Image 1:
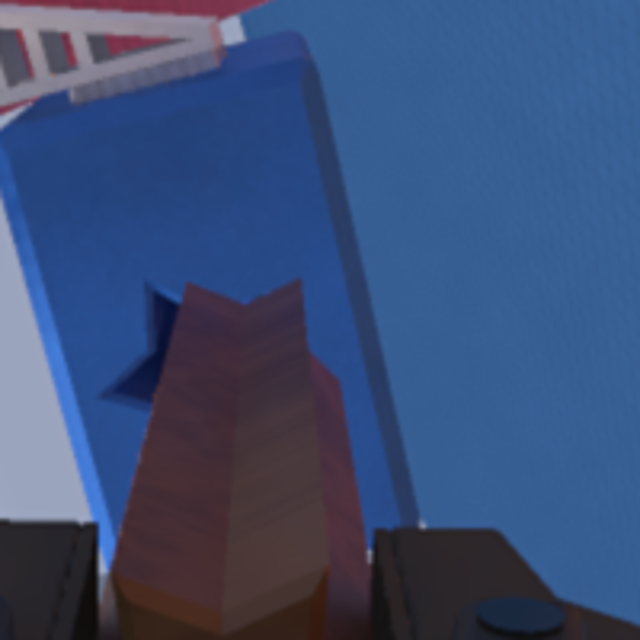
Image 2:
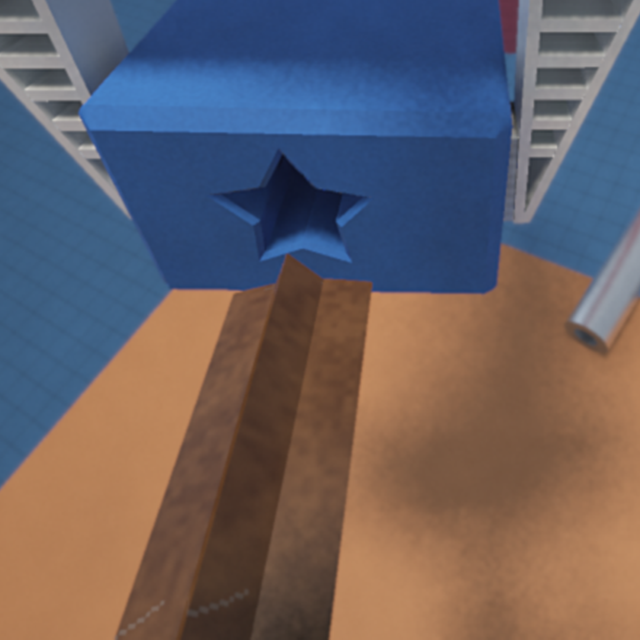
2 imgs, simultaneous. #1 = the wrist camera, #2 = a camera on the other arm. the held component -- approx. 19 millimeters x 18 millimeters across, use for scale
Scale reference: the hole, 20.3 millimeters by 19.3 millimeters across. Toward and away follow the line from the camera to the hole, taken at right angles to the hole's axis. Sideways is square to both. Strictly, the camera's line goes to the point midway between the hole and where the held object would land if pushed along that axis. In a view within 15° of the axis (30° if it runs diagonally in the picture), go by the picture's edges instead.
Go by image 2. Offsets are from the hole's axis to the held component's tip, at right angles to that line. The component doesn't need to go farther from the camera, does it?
No, it doesn't.
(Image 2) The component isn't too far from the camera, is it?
Yes, it is.
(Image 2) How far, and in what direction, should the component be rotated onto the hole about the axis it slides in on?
6.8 degrees clockwise
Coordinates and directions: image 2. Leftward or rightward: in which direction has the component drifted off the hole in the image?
Rightward
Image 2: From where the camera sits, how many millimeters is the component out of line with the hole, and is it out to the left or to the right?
5 mm, to the right
